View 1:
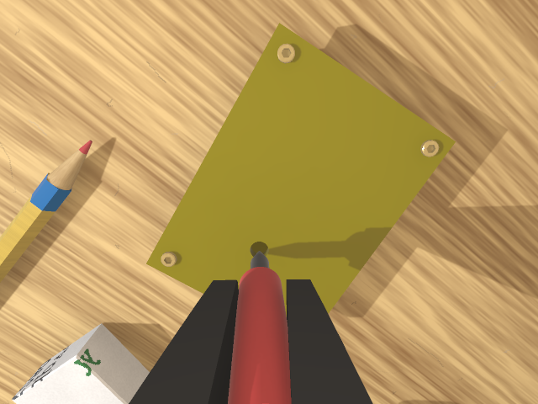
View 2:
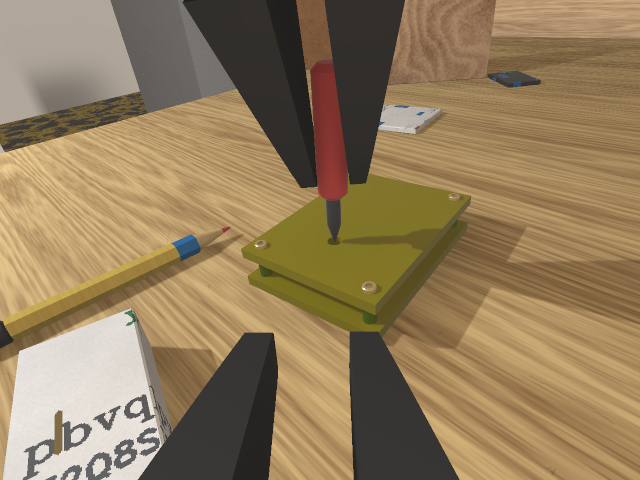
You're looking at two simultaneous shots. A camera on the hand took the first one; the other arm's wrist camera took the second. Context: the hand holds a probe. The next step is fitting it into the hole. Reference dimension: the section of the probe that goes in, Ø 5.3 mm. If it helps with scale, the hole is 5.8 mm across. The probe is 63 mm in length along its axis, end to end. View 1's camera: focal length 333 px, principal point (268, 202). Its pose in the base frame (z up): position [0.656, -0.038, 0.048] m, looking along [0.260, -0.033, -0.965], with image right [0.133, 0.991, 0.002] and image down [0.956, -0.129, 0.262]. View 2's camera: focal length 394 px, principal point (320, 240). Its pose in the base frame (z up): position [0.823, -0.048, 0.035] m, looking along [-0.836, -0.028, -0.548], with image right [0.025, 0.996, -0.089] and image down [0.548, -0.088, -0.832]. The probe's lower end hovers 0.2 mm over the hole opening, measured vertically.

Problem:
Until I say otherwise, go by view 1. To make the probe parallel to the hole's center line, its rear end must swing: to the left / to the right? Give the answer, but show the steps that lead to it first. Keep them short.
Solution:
Tip at (259, 252)
50 mm back along its center line: (262, 372)
If it were straight, that would be at (251, 373)
The difference has a component of 10.8 px to the right
At about 5.93 px/mm, that's 10.8 / 5.93 = 1.8 mm
Its rear end leans asin(1.8 / 50) = 2° that way, so its tip points to the left
Answer: Left
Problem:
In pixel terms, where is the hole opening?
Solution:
(259, 250)
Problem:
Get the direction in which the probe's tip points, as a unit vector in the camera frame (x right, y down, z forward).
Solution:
[-0.04, -0.26, 0.96]
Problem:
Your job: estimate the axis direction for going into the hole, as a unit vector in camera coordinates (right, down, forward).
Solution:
[0.00, -0.26, 0.96]
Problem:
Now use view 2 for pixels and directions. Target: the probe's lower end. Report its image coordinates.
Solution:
(334, 241)
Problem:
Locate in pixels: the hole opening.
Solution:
(334, 240)
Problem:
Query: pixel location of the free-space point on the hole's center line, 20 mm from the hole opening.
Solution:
(330, 194)
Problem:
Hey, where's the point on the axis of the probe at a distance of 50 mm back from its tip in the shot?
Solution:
(329, 107)
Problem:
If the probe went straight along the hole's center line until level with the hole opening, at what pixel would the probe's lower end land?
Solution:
(334, 241)
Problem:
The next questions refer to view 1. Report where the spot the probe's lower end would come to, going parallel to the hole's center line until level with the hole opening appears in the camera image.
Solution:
(259, 251)
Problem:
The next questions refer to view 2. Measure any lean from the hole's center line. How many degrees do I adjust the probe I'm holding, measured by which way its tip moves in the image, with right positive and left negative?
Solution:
2°
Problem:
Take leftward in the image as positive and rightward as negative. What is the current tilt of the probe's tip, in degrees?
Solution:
2°
